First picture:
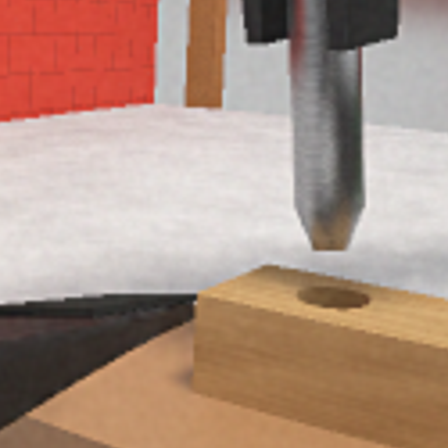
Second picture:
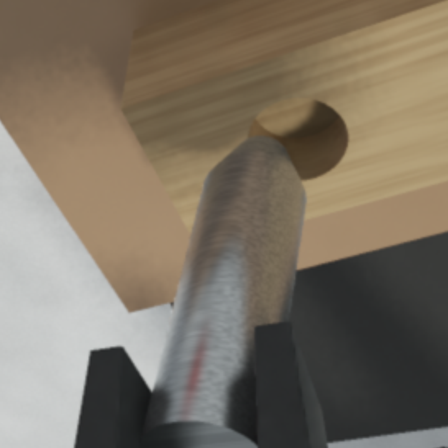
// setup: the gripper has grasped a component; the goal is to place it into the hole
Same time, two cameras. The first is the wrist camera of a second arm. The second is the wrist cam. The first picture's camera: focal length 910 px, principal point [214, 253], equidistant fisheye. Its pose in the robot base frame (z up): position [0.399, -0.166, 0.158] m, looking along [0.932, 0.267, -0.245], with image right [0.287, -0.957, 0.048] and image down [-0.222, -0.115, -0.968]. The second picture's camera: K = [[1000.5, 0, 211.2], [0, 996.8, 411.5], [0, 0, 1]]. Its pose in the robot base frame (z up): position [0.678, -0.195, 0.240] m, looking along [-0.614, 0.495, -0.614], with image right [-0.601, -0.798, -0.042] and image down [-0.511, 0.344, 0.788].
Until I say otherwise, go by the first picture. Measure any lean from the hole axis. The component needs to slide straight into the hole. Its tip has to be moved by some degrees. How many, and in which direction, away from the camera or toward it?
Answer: 4 degrees, away from the camera.
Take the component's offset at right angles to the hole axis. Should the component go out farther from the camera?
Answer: No
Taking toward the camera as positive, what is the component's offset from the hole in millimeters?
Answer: -7 mm
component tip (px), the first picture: [330, 248]
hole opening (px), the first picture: [333, 297]
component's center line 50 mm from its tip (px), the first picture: [323, 24]
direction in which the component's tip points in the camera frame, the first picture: [0.04, 0.98, 0.17]
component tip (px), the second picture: [262, 157]
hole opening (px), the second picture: [297, 141]
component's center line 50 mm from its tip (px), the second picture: [212, 406]
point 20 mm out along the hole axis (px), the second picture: [299, 221]
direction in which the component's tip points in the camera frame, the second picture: [0.16, -0.79, 0.59]
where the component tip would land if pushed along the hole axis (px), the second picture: [262, 121]
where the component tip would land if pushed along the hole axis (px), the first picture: [327, 288]
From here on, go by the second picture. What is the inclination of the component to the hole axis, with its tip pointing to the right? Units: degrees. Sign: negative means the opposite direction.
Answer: 7
